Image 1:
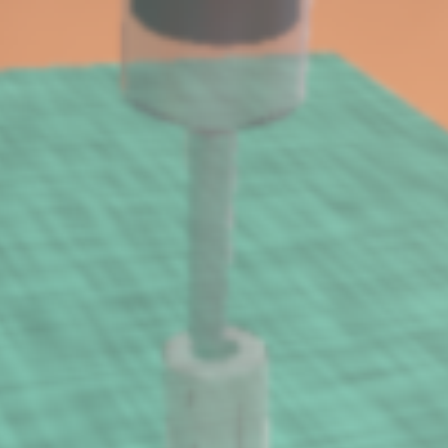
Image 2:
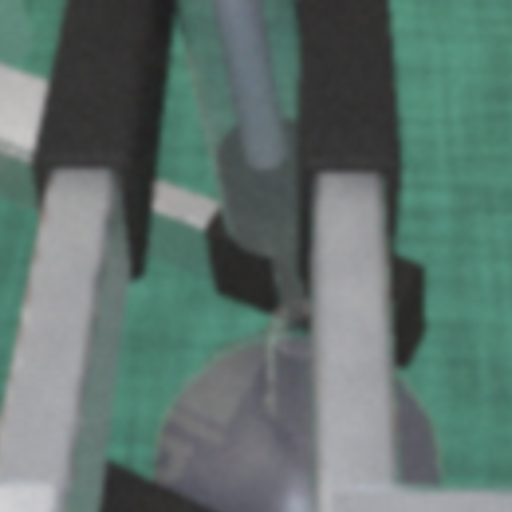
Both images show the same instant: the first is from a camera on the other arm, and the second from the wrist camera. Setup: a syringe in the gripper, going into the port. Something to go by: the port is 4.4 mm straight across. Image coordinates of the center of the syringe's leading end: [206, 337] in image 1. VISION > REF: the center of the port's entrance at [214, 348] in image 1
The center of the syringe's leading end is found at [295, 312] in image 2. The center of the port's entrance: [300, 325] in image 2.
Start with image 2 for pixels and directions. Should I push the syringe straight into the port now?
Not yet. Tilt the syringe's tail end 7° right, pivoting on its leading end. Shift the syringe 0.8 mm right and 1.0 mm toward the camera. Then slide it straight in.
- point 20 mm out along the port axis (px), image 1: [208, 128]
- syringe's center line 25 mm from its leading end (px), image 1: [214, 62]
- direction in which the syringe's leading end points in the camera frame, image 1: [-0.07, 0.78, 0.62]
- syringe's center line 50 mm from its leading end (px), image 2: [249, 68]
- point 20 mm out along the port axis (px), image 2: [302, 238]
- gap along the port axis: 1.7 mm
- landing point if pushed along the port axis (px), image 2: [295, 318]
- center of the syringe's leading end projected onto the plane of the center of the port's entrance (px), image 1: [207, 354]
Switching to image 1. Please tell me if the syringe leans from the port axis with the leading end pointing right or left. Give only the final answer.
left
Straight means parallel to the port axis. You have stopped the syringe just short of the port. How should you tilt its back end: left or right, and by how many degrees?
Left, 3°
